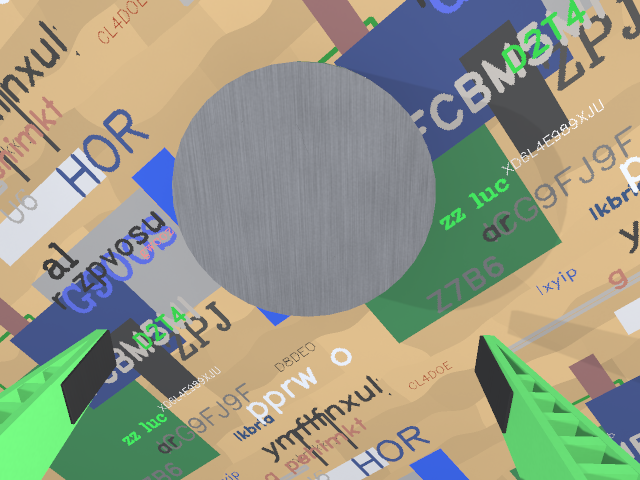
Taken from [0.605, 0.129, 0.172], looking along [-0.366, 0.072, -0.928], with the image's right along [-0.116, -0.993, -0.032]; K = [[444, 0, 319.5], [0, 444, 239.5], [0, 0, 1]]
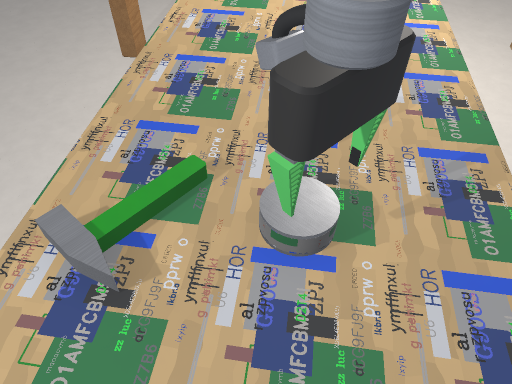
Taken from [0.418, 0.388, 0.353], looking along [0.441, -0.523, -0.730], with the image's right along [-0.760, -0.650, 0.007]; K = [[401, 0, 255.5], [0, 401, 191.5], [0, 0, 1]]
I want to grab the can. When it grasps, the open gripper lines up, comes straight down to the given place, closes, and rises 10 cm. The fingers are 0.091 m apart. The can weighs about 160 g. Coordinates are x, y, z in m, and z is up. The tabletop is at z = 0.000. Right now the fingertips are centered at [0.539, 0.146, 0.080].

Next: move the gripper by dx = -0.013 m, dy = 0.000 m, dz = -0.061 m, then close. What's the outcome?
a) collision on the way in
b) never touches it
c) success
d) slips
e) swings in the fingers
d

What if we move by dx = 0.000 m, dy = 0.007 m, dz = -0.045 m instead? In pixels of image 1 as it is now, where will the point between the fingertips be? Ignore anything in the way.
[285, 272]

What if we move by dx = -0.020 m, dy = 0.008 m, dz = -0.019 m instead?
[281, 367]

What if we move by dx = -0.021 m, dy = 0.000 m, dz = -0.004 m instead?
[304, 404]

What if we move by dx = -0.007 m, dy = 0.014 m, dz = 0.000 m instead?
[242, 377]

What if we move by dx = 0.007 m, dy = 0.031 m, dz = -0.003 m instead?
[169, 328]

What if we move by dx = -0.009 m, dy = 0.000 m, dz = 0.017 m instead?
[291, 431]

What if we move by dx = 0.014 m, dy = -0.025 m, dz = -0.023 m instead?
[382, 253]
